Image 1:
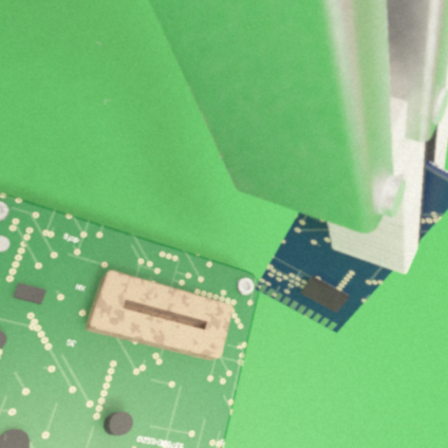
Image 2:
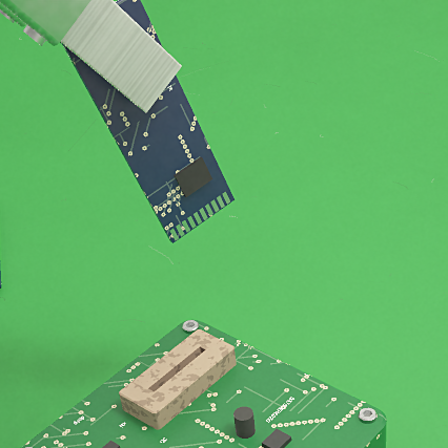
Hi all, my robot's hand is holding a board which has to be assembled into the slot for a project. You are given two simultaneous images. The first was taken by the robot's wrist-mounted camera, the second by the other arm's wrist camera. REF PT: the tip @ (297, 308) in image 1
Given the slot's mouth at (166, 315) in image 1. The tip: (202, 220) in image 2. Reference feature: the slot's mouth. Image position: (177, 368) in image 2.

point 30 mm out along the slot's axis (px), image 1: (203, 296)
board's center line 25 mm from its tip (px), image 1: (333, 258)
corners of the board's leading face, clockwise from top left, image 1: (257, 283), (338, 328), (336, 333), (254, 289)
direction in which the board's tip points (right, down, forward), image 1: [-0.40, 0.54, 0.74]
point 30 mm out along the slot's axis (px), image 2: (163, 288)
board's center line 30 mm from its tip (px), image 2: (156, 129)
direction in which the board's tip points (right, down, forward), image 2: [0.33, 0.66, 0.68]
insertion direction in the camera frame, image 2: [0.05, 0.71, 0.70]
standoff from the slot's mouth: 42 mm
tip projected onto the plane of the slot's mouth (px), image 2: (218, 334)
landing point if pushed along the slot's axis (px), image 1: (231, 331)
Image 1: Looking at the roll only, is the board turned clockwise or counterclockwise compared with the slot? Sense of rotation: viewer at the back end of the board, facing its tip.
clockwise
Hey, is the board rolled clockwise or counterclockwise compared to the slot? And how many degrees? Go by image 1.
clockwise, 18°
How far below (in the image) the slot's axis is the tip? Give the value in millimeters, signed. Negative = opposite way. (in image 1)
11
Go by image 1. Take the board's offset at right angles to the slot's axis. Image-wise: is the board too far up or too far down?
Too far down
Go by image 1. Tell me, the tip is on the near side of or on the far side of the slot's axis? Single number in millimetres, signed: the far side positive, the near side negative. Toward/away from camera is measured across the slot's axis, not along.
15
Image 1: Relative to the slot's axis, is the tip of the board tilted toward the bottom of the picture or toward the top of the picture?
down
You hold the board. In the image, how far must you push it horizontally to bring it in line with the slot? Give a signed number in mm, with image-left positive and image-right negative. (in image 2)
+14 mm
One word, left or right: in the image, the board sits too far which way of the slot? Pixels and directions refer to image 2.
right
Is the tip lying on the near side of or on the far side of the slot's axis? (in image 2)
far side
